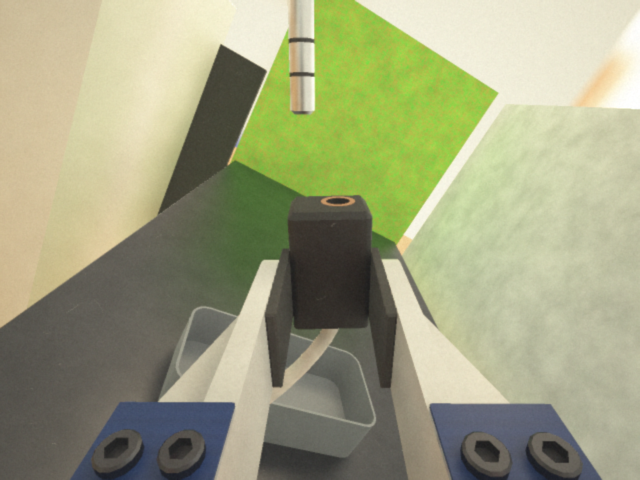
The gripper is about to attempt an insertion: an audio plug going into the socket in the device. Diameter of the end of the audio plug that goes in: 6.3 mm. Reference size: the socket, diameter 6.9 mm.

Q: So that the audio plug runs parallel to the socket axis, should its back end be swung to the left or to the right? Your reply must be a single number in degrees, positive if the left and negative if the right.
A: +1
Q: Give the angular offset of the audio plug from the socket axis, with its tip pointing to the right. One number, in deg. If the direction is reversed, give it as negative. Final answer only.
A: -1
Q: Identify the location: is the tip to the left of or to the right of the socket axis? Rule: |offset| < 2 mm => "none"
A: Left
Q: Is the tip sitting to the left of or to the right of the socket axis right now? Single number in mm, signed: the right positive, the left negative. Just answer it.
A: -9
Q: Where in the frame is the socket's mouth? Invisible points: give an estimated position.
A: [337, 201]
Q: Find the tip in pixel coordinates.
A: [302, 114]
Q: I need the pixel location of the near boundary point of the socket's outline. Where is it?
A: [338, 204]
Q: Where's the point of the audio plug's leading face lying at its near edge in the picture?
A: [302, 114]
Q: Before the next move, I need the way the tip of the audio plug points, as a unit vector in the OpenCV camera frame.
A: [0.00, 0.92, 0.39]
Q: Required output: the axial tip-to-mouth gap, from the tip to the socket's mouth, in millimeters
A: 24
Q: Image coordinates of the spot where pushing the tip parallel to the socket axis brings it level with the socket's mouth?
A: [305, 199]
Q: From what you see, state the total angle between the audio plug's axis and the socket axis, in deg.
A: 1
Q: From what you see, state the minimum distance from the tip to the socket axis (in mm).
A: 10
